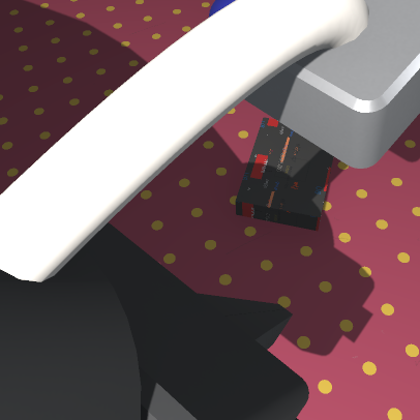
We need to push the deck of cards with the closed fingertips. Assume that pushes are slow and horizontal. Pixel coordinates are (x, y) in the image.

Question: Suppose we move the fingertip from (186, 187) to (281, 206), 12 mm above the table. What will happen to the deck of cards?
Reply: It slides, and turns counterclockwise by about 30° (seen from above).
